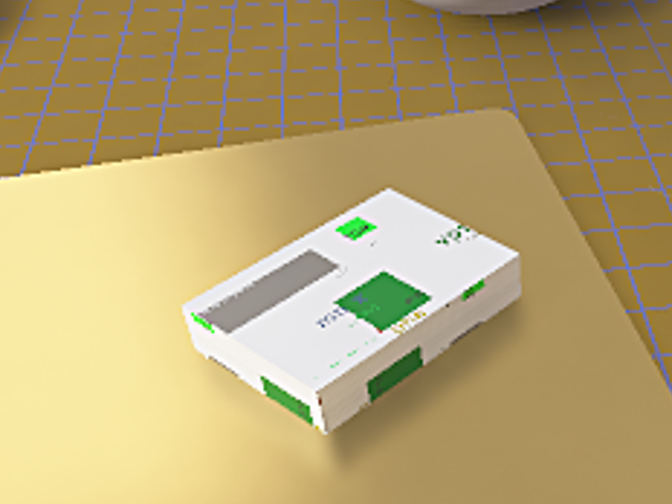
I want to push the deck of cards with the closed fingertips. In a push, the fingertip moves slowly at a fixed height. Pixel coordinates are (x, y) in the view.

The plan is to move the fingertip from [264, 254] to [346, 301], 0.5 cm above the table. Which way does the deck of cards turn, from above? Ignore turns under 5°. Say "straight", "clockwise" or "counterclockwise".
straight
